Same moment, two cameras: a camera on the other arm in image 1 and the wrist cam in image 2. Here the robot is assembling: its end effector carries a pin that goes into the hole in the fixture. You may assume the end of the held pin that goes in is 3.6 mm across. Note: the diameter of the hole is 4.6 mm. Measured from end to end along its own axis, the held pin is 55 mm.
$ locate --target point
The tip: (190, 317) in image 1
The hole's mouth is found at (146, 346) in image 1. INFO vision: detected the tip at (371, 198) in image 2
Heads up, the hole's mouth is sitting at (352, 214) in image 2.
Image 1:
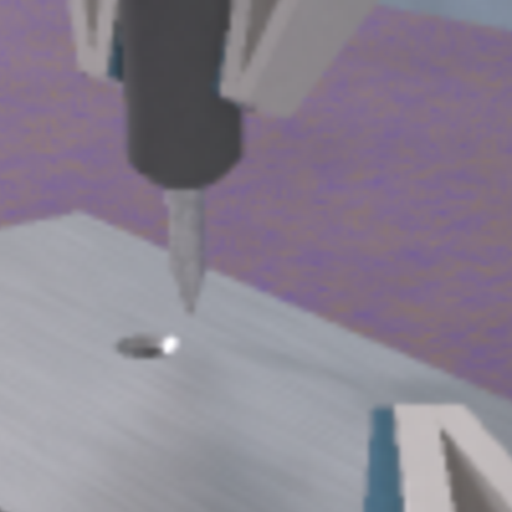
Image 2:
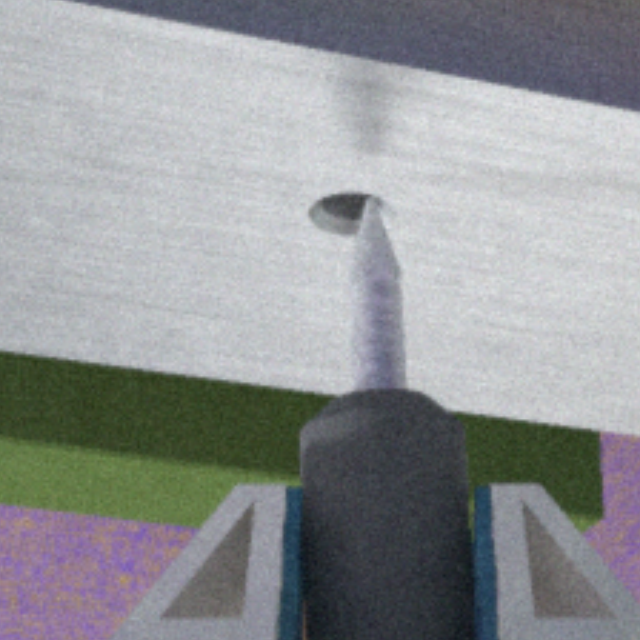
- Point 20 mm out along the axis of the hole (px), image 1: (142, 148)
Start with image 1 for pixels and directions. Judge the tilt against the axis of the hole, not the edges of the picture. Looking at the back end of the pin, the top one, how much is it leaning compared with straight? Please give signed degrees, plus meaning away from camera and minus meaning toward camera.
-5.8°
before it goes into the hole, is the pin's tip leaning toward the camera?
no
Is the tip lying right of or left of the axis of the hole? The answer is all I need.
Right
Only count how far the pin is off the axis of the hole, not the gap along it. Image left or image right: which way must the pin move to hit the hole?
Image left
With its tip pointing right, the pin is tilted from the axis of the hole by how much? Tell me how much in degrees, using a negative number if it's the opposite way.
+1.2
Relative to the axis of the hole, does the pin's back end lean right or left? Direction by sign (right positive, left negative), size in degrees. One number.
-1.2
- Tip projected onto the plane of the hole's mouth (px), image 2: (371, 176)
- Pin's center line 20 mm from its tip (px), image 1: (183, 126)
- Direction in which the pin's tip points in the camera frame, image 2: [-0.05, -0.97, 0.24]
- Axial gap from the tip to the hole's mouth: 2 mm
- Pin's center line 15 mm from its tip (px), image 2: (380, 404)
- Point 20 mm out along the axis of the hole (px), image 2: (350, 471)
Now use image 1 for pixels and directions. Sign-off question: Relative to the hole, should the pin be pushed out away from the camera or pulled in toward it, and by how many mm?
In toward the camera, 3 mm
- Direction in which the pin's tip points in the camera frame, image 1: [0.04, 0.88, 0.48]
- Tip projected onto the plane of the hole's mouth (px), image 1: (190, 334)
